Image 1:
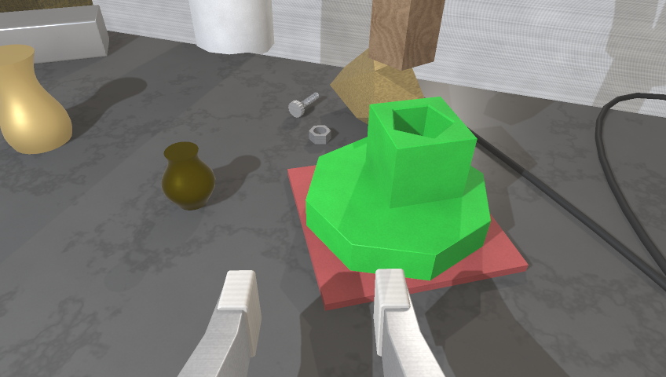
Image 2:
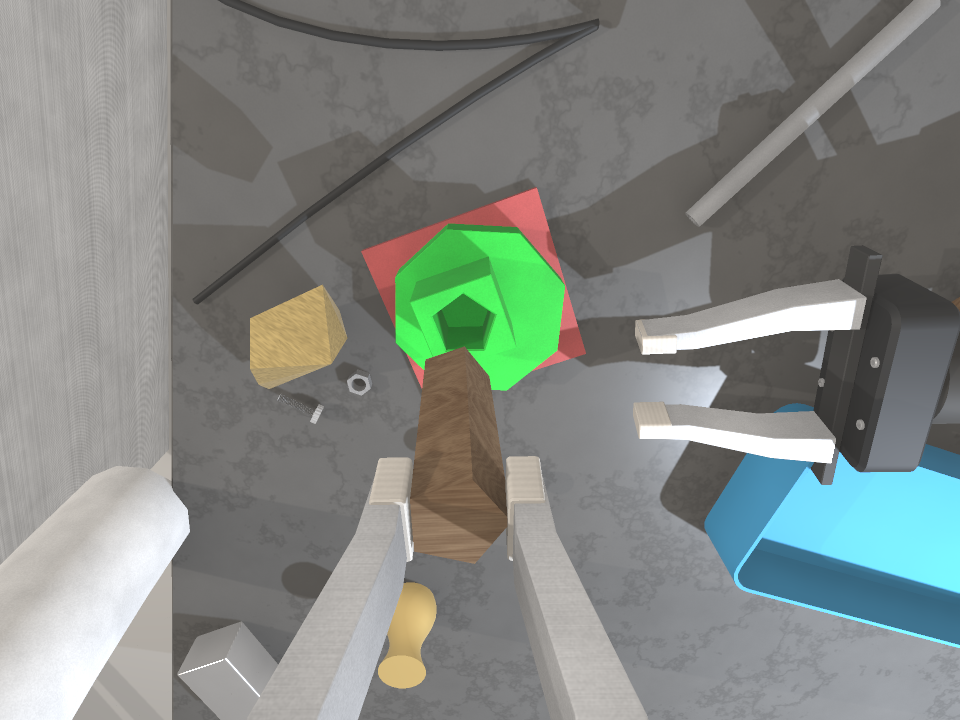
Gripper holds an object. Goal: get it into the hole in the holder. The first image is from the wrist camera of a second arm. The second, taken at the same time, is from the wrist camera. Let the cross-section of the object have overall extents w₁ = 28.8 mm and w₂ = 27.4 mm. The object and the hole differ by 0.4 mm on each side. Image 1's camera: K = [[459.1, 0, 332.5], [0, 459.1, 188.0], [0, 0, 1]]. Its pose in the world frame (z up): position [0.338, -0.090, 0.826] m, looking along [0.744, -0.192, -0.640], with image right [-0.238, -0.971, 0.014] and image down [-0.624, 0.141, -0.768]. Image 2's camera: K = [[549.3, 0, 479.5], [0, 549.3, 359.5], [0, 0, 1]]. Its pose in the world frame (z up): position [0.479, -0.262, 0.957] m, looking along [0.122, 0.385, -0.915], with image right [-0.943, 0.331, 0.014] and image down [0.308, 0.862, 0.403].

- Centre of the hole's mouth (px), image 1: (420, 120)
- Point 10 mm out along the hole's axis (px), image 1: (423, 101)
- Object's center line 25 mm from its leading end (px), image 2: (455, 404)
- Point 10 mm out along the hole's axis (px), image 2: (463, 332)
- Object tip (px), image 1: (400, 54)
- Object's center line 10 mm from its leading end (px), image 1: (403, 32)
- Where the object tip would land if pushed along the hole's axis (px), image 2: (456, 350)
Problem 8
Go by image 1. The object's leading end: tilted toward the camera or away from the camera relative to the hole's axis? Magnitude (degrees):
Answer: 2 degrees away
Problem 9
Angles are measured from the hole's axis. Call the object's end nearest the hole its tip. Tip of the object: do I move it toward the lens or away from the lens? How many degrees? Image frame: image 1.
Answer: Toward the lens, 2°
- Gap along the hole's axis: 30 mm
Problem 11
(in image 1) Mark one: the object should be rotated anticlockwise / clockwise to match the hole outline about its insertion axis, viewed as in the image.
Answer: anticlockwise
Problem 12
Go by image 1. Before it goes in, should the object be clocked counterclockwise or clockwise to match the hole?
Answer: counterclockwise
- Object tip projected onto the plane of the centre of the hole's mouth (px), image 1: (393, 114)
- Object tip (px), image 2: (454, 377)
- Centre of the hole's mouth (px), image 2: (464, 325)
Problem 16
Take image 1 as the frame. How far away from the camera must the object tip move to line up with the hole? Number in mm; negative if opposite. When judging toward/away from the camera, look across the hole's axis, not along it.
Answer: -3
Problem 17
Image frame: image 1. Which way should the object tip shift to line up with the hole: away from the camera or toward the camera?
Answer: Toward
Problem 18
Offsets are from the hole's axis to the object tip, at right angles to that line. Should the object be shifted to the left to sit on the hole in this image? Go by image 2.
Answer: No
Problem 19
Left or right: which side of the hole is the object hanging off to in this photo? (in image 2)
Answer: left
